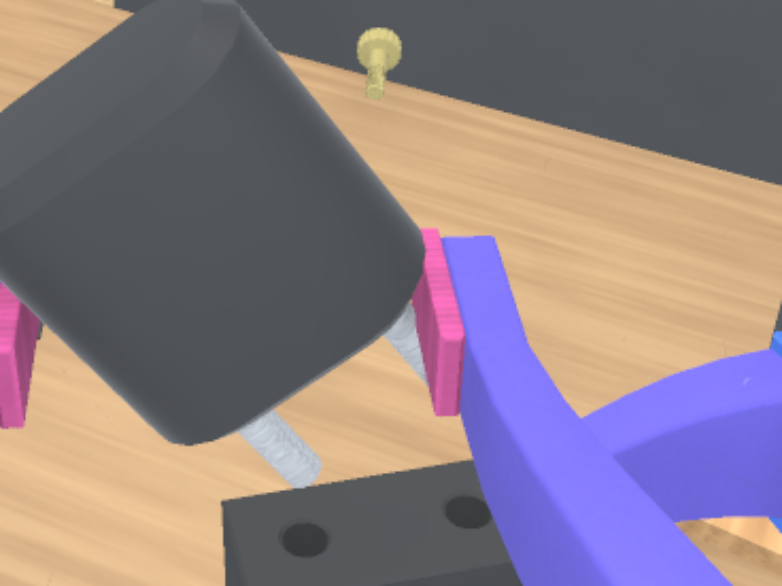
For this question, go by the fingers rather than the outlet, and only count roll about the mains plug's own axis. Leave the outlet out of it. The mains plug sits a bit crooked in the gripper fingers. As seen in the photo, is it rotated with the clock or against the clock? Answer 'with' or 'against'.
against
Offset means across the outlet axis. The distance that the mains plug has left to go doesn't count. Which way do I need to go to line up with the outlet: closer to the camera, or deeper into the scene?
Closer to the camera.
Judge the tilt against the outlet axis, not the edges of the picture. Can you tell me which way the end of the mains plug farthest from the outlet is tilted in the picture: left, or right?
Left
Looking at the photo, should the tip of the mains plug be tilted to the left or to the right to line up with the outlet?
To the left.
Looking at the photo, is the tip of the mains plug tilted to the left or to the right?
To the right.
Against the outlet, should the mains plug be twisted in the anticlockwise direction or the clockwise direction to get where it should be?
anticlockwise
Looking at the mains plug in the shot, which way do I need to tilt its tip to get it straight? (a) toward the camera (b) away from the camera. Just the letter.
a
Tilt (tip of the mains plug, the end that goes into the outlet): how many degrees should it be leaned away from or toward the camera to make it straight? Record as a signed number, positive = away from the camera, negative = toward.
-11°
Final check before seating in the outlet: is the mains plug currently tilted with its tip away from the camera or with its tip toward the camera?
It is tilted with its tip 11° away from the camera.
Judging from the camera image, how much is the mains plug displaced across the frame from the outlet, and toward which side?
1.2 mm toward the left
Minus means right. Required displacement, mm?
-1.2 mm
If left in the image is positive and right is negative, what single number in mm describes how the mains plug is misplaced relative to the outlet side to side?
+1.2 mm
